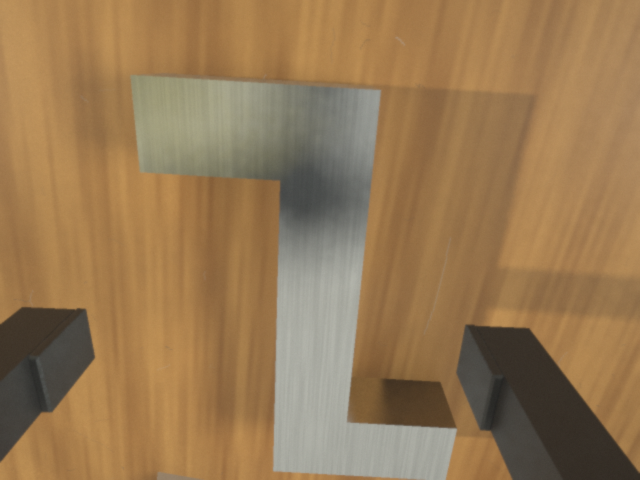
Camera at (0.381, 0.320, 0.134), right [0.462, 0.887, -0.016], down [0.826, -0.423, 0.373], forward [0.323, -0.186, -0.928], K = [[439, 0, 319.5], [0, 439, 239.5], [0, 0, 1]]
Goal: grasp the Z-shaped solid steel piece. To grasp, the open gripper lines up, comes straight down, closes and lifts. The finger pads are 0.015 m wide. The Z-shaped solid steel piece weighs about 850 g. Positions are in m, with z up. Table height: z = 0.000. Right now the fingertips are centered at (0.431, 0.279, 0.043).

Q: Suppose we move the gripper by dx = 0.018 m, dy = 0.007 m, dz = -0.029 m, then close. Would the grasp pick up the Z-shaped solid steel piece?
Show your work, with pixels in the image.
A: Open fingertips: (190, 314) and (476, 326)
Their height above the table: 0.014 m
Way in: clear.
The fingers overlap it by 0.009 m from their tips.
Width at the pads: 0.024 m
Once gripped, the pads press on it head-on.
Weight: about 850 g
Center of mass: (317, 296), 0.007 m horizontally from the middle of where it's gripped
The pads can hold that.
Answer: Yes.
